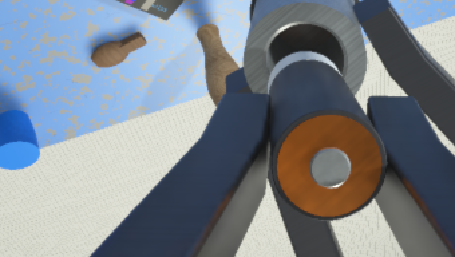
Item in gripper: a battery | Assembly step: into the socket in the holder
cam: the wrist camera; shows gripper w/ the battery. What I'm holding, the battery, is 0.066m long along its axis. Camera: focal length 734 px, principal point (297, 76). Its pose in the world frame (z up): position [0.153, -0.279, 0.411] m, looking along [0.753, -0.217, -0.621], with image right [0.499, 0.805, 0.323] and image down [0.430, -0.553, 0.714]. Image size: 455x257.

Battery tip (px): (305, 88)

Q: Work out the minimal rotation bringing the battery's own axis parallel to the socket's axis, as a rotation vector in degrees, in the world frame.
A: [8, 7, 5]
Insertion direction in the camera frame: [0.01, -0.35, 0.94]
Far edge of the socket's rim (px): (304, 98)

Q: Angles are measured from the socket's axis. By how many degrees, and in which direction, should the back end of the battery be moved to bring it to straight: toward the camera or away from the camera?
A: 11°, away from the camera

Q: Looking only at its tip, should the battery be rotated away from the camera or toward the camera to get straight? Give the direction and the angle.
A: Toward the camera, 11°
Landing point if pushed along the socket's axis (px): (305, 73)

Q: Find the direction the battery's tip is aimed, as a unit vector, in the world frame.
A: [0.64, -0.16, -0.75]
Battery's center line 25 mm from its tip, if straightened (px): (304, 131)
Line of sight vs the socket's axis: 20°

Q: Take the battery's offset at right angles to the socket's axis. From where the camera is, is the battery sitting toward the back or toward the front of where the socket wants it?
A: back

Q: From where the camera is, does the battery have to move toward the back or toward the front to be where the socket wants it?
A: front

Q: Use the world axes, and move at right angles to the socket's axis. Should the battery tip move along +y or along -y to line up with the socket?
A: +y
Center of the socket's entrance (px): (305, 62)

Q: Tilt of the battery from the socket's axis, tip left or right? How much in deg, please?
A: Left, 3°

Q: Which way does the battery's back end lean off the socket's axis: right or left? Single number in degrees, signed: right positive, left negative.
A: +3
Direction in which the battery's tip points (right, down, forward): [-0.05, -0.17, 0.98]
